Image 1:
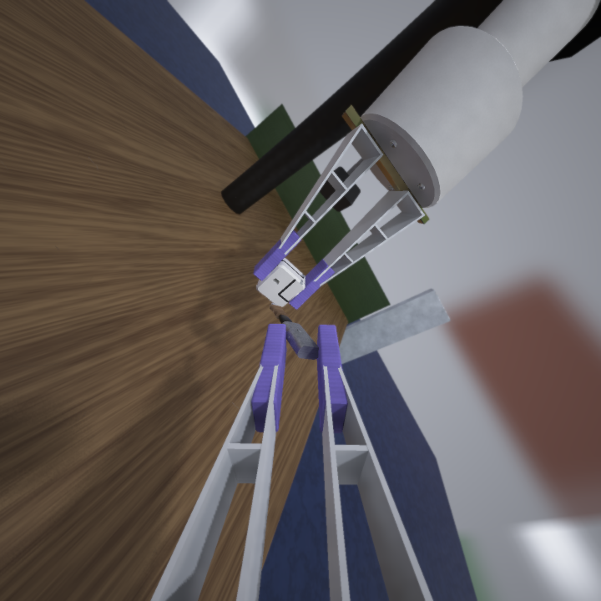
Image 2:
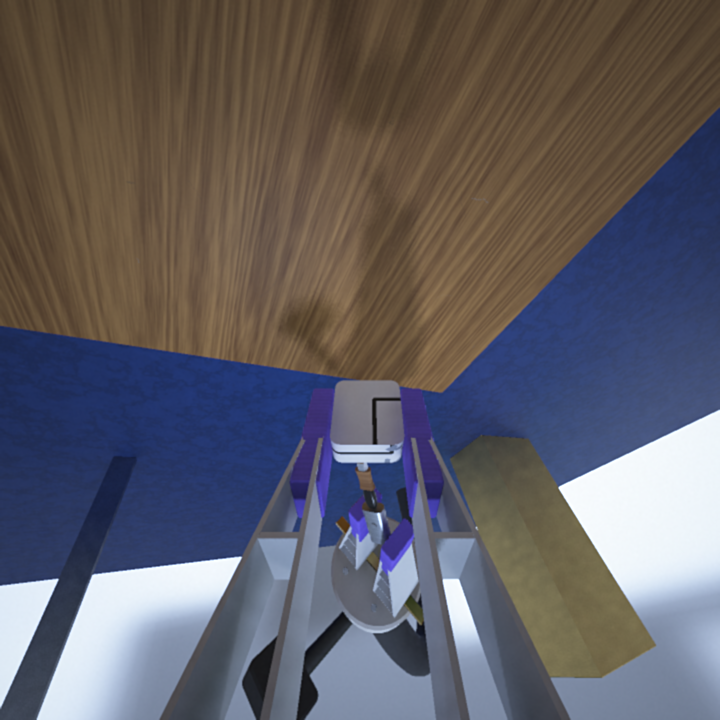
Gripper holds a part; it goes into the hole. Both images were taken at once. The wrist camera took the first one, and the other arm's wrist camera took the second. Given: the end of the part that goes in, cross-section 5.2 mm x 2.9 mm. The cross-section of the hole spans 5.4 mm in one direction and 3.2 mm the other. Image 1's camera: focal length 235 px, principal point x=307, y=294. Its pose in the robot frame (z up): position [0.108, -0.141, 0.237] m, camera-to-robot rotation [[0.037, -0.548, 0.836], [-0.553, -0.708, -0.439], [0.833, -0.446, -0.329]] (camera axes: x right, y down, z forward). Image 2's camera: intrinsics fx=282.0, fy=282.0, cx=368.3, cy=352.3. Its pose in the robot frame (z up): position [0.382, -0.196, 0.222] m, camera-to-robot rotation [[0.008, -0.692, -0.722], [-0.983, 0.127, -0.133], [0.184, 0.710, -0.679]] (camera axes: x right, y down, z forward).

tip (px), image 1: x=273, y=305
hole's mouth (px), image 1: x=276, y=281
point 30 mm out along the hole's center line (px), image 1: x=271, y=302
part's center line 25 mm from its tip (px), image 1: x=286, y=322
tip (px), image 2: x=360, y=461
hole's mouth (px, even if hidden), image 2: x=352, y=434
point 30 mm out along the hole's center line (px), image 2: x=355, y=465
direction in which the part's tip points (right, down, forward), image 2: [-0.20, -0.92, -0.34]
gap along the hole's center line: 28.5 mm
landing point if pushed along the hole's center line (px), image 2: x=359, y=432
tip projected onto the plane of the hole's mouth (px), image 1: x=278, y=284
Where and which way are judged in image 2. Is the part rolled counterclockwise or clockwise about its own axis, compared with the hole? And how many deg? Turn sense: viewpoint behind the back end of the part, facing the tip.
19° counterclockwise
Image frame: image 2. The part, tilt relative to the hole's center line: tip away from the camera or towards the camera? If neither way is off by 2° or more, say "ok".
away
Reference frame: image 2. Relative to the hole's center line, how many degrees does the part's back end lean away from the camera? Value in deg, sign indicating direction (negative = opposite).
-24
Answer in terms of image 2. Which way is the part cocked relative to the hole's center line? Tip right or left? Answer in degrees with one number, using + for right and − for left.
-10
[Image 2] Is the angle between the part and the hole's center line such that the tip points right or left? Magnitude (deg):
10° left
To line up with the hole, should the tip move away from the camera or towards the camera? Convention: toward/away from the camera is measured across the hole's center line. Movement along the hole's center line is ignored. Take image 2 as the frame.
towards
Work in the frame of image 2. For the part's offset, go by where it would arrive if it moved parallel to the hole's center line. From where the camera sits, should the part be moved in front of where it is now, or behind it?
in front
